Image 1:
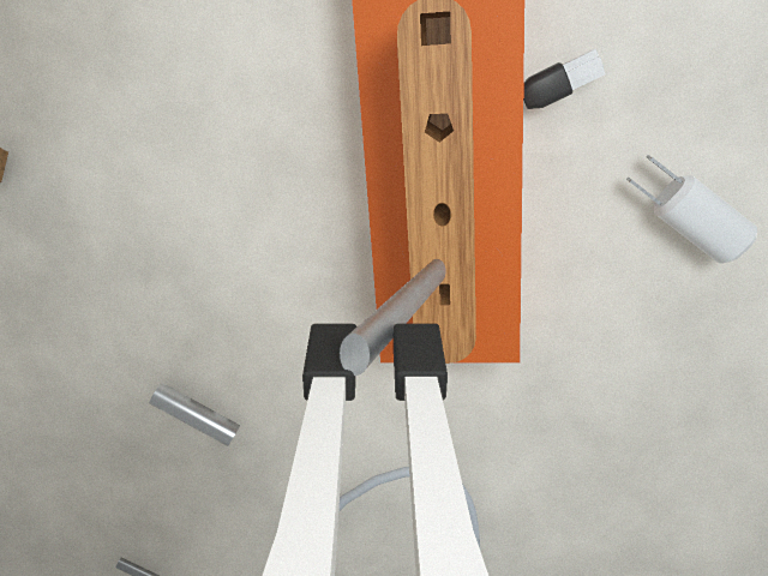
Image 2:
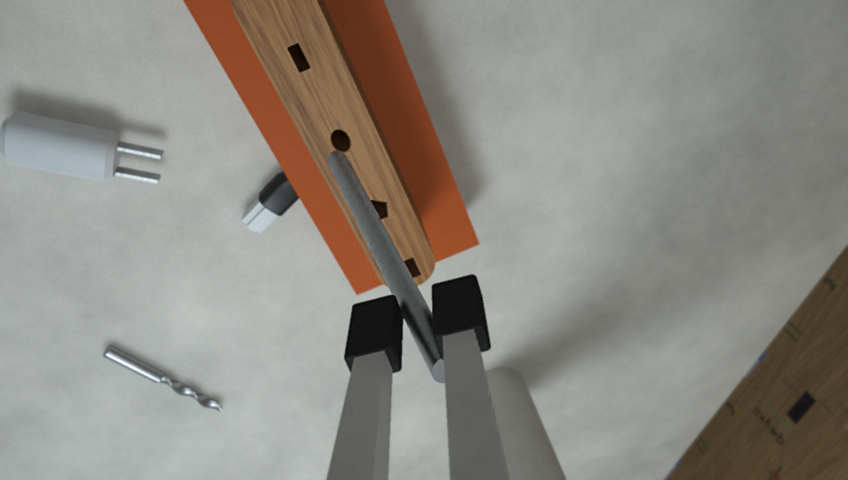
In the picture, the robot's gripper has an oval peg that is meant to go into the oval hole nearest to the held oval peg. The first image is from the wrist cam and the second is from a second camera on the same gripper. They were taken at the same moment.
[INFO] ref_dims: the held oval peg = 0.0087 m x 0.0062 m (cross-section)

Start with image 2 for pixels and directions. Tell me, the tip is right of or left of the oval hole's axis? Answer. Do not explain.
left

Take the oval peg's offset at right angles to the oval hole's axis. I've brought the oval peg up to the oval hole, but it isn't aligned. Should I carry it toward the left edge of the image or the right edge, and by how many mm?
The right edge, 1.9 mm

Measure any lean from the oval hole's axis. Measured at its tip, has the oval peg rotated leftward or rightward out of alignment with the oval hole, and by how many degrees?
Leftward, 11°

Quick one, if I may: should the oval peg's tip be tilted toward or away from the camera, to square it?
Away

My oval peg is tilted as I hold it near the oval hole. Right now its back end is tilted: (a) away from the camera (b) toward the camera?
a

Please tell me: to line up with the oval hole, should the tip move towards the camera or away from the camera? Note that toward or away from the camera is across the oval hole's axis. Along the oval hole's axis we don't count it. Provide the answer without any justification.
away

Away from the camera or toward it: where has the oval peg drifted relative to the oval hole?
Toward it

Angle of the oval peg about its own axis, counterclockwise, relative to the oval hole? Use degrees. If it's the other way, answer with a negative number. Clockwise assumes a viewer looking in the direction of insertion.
-5
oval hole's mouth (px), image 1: (442, 215)
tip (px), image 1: (436, 271)
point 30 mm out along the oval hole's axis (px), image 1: (439, 237)
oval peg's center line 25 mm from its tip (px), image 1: (420, 288)
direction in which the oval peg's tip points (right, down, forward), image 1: [0.28, -0.20, 0.94]
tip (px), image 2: (338, 162)
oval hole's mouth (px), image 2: (340, 141)
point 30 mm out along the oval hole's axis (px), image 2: (346, 178)
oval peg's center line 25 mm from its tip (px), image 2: (361, 207)
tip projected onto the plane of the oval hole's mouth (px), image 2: (331, 117)
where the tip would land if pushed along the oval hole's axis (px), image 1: (440, 239)
